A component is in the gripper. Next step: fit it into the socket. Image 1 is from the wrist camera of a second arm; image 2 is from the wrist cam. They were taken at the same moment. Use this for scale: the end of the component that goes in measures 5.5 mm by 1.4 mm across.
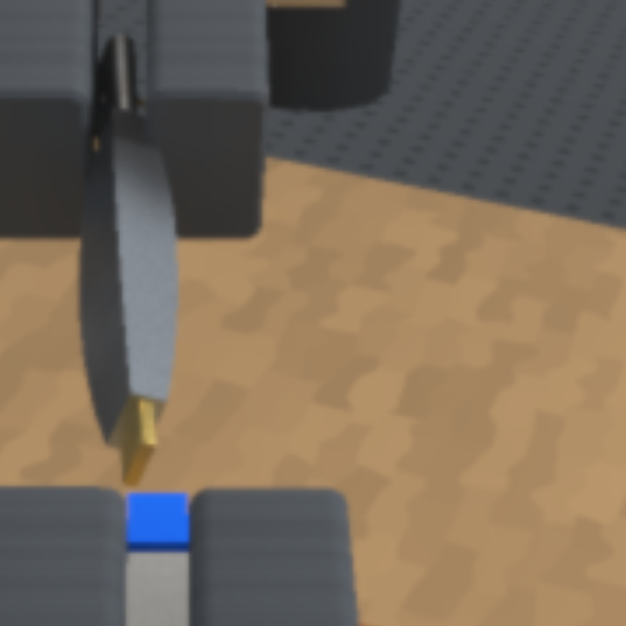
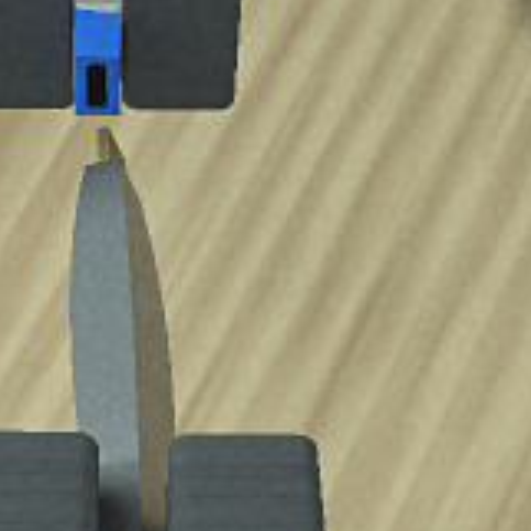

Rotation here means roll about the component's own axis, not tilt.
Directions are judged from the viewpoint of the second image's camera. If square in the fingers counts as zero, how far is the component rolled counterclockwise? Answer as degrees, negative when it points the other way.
20
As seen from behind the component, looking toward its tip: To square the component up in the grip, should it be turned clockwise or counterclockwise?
clockwise
